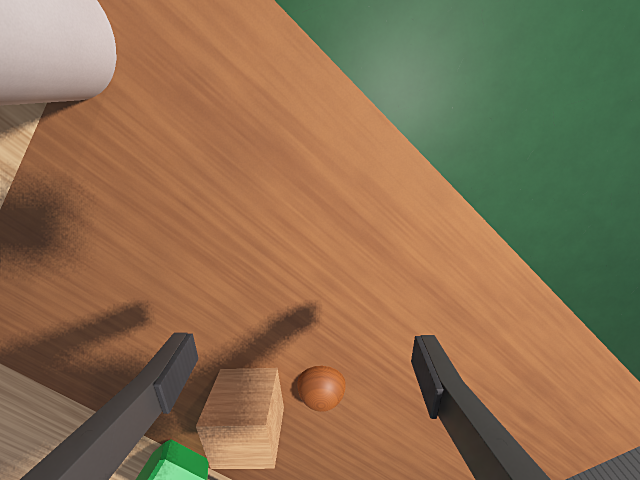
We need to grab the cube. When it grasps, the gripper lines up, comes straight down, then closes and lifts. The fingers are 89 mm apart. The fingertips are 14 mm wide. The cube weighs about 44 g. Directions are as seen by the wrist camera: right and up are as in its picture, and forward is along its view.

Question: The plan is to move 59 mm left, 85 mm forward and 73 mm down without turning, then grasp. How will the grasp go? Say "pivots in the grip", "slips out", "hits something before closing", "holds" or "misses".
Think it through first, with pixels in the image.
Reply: Open fingertips: (166, 403) and (290, 405)
Their height above the table: 13 mm
Way in: clear.
The fingers overlap it by 29 mm from their tips.
Width at the pads: 41 mm
Once gripped, the pads press on it head-on.
Weight: about 44 g
Center of mass: (245, 415), 1 mm horizontally from the middle of where it's gripped
The pads can hold that.
Answer: holds
